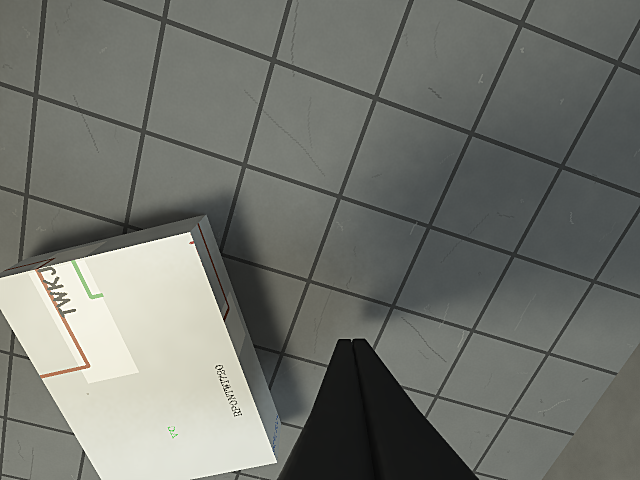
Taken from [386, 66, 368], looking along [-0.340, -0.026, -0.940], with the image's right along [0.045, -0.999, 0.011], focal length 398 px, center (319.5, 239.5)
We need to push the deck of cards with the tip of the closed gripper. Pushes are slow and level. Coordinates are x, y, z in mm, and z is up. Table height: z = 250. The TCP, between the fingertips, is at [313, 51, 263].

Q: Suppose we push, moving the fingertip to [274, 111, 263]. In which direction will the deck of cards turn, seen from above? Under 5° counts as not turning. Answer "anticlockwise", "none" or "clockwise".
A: clockwise

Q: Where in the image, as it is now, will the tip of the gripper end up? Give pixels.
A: [168, 438]

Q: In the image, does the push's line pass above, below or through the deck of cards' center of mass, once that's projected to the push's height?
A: Below it
